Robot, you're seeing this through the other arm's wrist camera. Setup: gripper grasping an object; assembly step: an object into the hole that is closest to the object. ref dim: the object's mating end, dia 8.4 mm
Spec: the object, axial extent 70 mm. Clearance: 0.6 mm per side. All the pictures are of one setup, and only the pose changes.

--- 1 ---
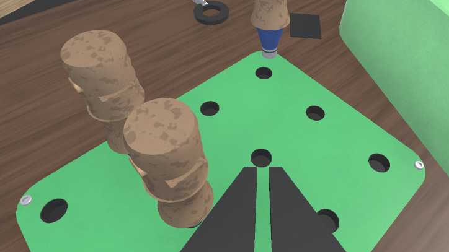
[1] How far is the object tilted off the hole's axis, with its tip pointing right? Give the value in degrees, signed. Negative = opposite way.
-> +2.5
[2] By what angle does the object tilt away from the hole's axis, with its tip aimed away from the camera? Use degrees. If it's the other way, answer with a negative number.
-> -4.6
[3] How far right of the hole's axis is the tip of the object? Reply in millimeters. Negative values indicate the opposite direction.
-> +2.5
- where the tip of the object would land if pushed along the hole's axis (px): (268, 69)
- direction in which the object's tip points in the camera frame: [0.00, 0.72, 0.69]

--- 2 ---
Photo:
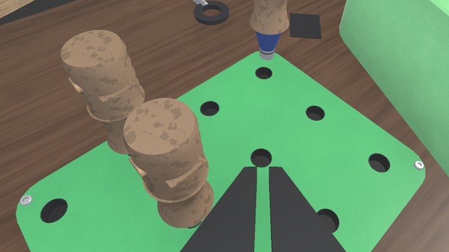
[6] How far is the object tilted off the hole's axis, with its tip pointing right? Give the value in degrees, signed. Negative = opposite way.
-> 0.0
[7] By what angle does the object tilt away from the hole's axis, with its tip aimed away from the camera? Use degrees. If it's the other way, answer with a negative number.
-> 0.0
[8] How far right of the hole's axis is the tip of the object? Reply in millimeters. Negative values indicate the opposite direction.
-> +1.1
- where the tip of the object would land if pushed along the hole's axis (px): (265, 69)
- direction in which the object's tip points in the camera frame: [-0.04, 0.66, 0.75]
